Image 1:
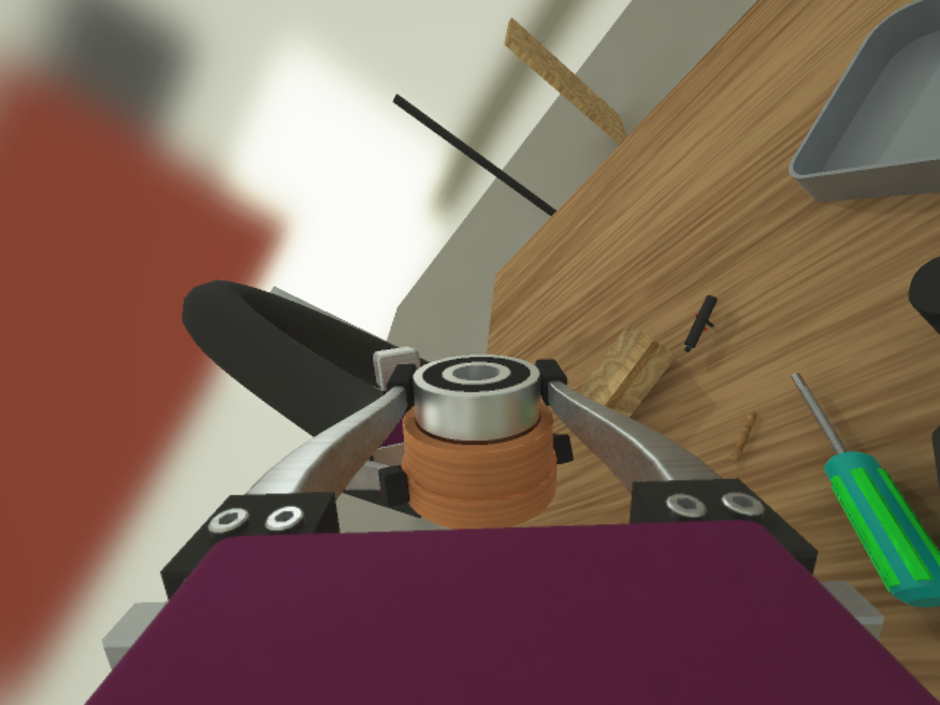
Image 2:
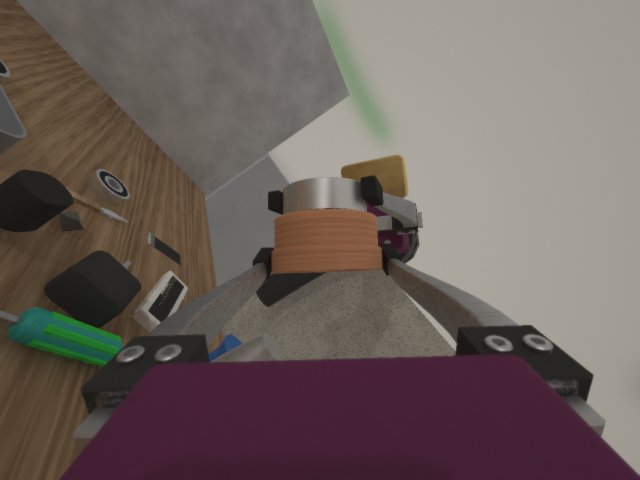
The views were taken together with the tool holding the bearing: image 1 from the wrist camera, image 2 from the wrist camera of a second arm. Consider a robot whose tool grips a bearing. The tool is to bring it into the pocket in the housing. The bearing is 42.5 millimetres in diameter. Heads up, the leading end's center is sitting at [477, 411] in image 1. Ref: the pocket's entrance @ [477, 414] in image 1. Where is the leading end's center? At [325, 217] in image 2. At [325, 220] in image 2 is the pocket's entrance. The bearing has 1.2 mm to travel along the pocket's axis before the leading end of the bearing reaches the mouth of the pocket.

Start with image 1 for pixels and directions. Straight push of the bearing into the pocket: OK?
Yes. It's lined up and straight, so push it straight in.
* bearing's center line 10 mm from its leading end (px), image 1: [476, 384]
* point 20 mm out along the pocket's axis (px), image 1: [475, 359]
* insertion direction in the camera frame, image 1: [0.04, 0.96, 0.27]
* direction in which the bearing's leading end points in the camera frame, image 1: [0.04, 0.96, 0.27]
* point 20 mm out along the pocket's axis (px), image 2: [323, 182]
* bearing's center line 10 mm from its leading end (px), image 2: [324, 198]
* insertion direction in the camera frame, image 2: [0.03, 0.99, -0.12]
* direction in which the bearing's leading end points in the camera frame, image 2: [0.03, 0.99, -0.12]
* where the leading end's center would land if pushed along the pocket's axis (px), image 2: [325, 220]
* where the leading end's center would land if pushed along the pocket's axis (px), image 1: [477, 414]
